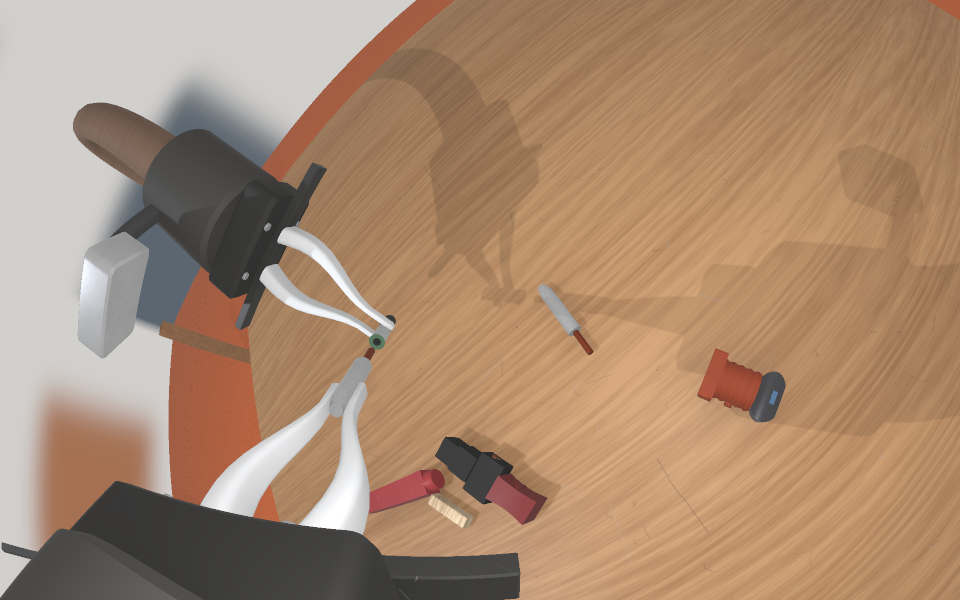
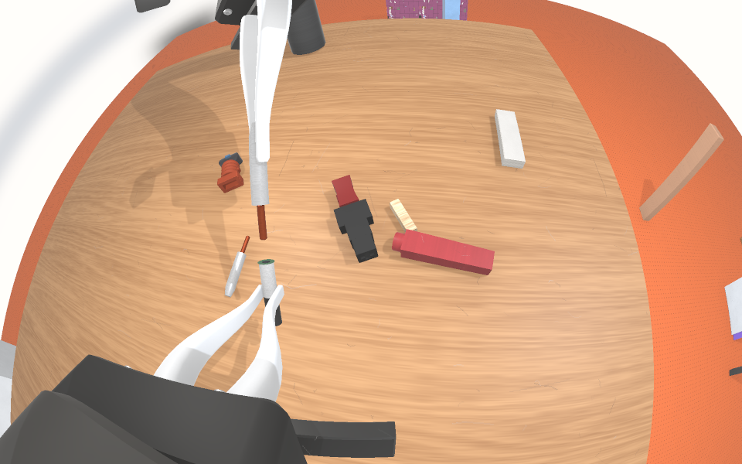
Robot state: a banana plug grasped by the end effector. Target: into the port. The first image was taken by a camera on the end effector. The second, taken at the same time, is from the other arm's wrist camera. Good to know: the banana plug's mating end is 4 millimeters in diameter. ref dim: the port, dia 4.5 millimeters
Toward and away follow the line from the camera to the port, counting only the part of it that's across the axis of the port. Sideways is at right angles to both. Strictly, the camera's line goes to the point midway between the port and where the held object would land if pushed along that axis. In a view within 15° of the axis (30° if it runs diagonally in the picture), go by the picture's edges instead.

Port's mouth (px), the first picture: (376, 341)
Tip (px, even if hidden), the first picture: (371, 350)
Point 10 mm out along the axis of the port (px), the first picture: (372, 349)
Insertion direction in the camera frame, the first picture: [-0.03, -0.26, 0.96]
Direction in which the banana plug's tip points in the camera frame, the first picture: [-0.03, -0.26, 0.96]
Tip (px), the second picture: (263, 239)
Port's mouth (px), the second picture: (266, 261)
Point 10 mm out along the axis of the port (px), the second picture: (264, 243)
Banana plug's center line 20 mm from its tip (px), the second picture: (260, 200)
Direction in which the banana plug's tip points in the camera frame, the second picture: [0.02, 0.98, 0.21]
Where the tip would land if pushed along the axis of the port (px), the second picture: (266, 261)
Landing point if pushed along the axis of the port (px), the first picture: (376, 341)
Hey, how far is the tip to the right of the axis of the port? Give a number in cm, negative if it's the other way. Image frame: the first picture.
0.0
